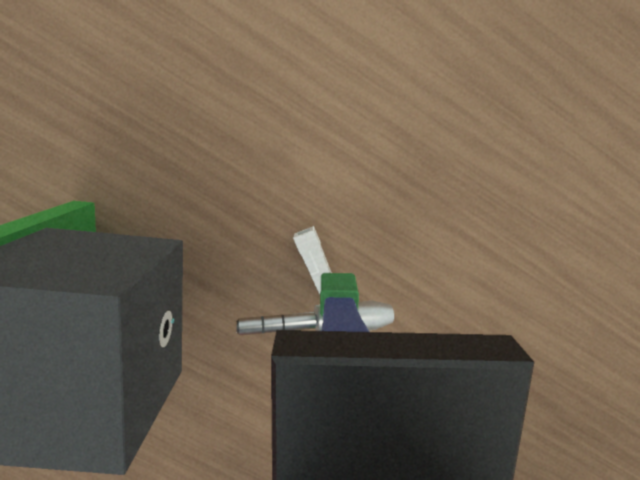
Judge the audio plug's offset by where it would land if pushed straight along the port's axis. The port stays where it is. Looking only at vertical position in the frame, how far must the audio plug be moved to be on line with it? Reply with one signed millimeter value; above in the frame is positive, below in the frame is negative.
-2.7 mm
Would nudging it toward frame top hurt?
Yes
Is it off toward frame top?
Yes
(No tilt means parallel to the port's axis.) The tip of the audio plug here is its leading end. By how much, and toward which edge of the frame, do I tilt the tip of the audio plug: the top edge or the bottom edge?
10° toward the top edge
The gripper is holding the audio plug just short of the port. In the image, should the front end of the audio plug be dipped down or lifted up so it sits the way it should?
up
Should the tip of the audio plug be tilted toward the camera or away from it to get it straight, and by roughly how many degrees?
Away from the camera, 9°
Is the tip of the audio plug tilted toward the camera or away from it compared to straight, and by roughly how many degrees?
Toward the camera, 9°
